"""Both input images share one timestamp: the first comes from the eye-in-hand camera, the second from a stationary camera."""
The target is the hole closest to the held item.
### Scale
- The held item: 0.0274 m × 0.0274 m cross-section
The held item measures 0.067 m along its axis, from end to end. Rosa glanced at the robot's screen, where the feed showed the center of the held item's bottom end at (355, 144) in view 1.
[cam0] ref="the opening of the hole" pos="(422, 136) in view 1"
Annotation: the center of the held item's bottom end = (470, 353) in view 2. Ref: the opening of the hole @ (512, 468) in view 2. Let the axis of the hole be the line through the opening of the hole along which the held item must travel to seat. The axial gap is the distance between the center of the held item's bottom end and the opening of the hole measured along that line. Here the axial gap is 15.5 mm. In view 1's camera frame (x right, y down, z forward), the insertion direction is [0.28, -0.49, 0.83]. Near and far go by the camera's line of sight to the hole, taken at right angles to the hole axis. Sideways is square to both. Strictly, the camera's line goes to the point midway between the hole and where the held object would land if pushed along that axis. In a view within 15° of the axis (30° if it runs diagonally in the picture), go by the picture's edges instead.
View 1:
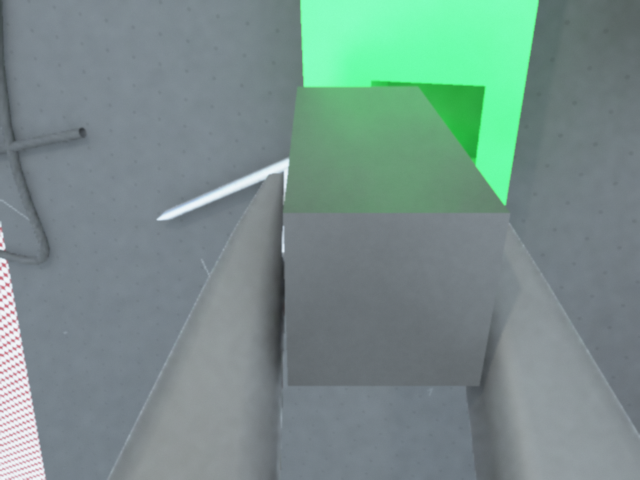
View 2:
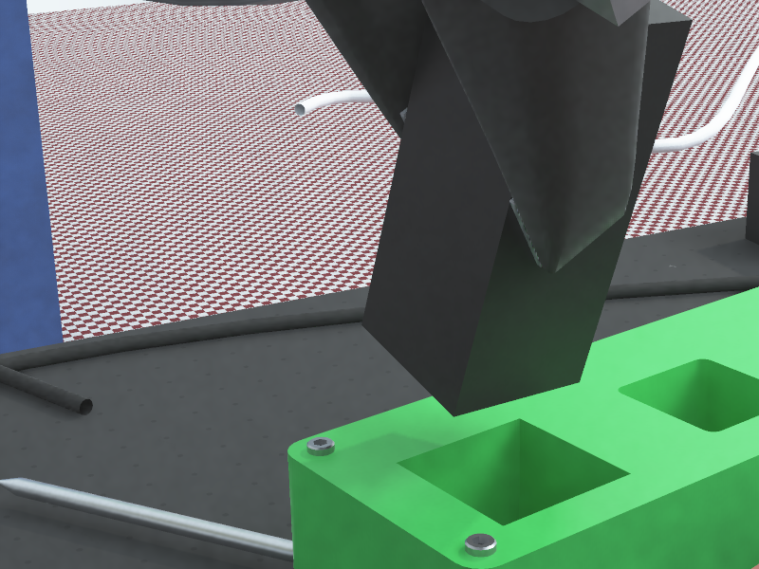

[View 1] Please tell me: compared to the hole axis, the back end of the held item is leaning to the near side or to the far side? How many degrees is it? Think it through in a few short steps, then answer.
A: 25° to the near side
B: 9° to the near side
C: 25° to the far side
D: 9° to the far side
Tip at (355, 144)
50 mm back along its center line: (376, 245)
If it were straight, that would be at (288, 253)
The difference has a component of 38.1 px to the near side
At about 5.07 px/mm, that's 38.1 / 5.07 = 7.5 mm
Its back end leans asin(7.5 / 50) = 9° that way, so its tip points to the far side
Final answer: B
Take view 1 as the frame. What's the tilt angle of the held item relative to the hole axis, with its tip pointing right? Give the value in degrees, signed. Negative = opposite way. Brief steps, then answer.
Tip at (355, 144)
50 mm back along its center line: (376, 245)
If it were straight, that would be at (288, 253)
The difference has a component of 76.0 px right
At about 6.19 px/mm, that's 76.0 / 6.19 = 12.3 mm
Its back end leans asin(12.3 / 50) = 14° that way, so its tip points left
Final answer: -14
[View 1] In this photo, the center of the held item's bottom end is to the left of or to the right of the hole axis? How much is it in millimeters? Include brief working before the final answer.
Tip at (355, 144), hole at (422, 136)
Gap along the axis ≈ 15.5 mm
Pushed straight in, it lands at (368, 123)
Its miss has a component of 54.8 px left
Scale that way ≈ 3.86 px/mm
Offset = 54.8 / 3.86 = 14.2 mm
Final answer: 14.2 mm left
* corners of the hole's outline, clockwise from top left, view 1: (370, 80), (485, 85), (472, 191), (368, 181)
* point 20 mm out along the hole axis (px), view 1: (412, 167)
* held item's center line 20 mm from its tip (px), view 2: (495, 255)
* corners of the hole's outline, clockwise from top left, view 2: (396, 462), (519, 418), (631, 473), (503, 526)
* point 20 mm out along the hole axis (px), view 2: (512, 358)
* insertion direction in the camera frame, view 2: [0.03, 0.94, 0.34]
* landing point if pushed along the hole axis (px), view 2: (470, 435)
